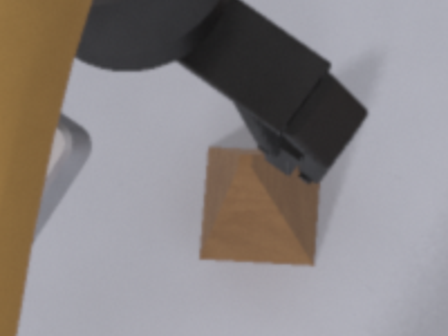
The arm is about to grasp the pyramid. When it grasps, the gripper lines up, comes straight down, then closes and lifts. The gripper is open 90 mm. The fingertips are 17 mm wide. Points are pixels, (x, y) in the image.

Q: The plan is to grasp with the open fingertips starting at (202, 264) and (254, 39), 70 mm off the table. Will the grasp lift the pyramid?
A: Yes.
